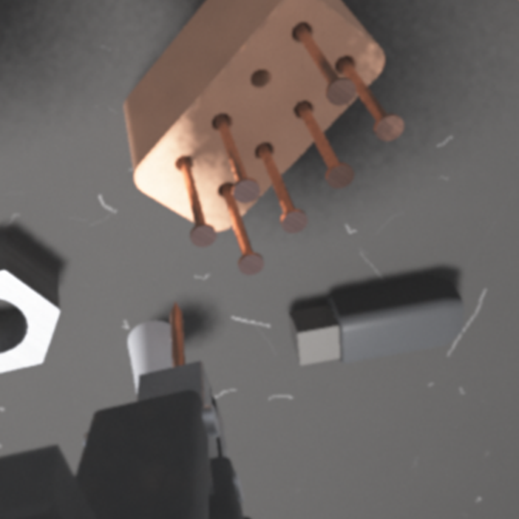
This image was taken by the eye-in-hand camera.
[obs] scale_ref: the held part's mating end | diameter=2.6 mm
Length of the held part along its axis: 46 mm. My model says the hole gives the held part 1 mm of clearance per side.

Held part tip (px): (175, 302)
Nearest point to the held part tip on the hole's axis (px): (303, 165)
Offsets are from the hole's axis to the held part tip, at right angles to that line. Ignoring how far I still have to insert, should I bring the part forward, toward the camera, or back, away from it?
I should bring it forward.
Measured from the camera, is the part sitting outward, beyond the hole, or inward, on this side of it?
Outward
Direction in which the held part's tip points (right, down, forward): [0.02, -0.54, 0.84]
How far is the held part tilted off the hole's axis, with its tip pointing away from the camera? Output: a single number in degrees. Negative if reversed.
3
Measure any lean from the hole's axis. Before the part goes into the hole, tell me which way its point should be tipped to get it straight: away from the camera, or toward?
Toward
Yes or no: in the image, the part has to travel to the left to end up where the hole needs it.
No
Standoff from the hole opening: 39.0 mm
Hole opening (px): (260, 78)
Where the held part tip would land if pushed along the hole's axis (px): (156, 201)
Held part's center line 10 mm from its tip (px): (177, 334)
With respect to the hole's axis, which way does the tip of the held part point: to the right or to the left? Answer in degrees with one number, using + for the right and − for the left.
5
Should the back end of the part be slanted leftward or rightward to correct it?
It should be slanted rightward.
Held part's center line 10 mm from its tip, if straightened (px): (181, 335)
